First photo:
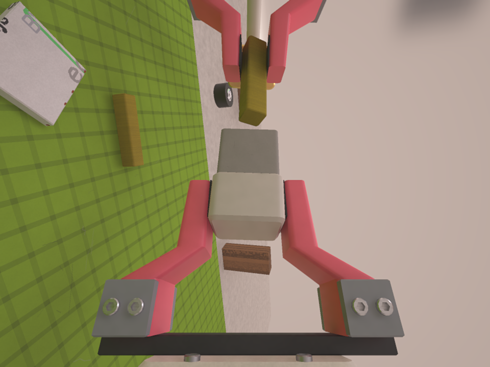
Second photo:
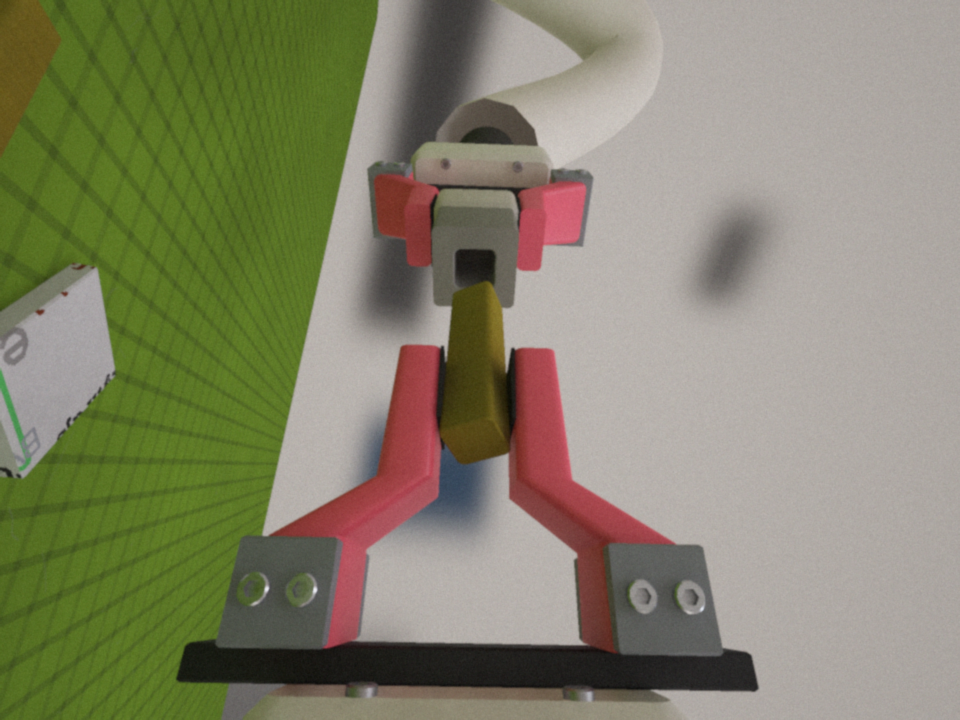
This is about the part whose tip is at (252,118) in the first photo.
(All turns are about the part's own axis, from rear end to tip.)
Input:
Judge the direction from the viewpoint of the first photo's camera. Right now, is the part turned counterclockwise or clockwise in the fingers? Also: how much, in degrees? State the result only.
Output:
clockwise, 24 degrees
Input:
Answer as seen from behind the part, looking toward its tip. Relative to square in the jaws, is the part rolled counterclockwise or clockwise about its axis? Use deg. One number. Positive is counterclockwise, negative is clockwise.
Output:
24
